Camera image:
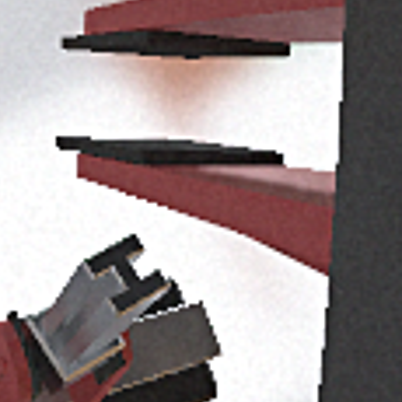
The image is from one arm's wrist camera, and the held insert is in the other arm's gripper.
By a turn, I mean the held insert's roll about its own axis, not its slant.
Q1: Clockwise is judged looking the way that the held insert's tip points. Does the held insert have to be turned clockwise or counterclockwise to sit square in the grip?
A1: Counterclockwise

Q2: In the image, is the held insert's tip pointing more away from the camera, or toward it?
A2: Toward
